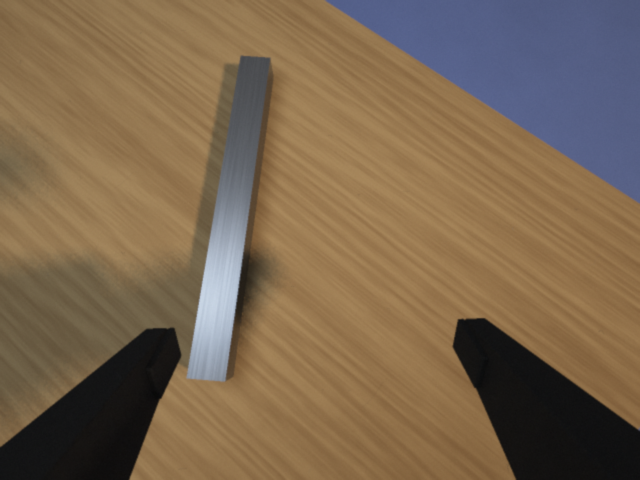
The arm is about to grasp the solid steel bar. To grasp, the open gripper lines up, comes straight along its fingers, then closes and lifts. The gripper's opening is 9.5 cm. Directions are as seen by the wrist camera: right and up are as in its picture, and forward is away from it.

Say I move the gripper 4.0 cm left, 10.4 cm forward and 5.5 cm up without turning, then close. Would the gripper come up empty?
No.
